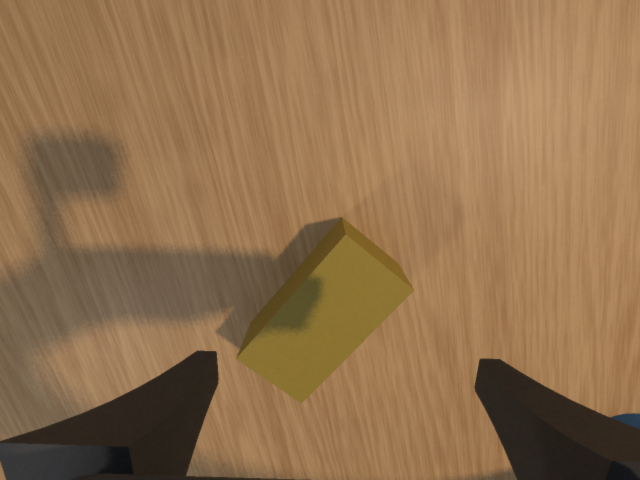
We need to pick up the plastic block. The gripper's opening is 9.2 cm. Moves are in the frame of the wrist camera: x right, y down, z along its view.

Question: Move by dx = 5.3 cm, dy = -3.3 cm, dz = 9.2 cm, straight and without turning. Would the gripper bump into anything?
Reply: No.

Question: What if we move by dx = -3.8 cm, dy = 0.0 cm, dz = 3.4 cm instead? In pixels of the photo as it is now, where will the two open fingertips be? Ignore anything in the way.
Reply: (156, 338) and (359, 344)

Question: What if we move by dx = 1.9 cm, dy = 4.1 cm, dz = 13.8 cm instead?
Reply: (297, 353) and (418, 356)

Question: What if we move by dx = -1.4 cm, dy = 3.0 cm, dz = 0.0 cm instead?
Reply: (179, 449) and (438, 456)

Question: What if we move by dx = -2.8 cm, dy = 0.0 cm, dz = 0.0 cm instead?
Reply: (138, 366) and (396, 373)
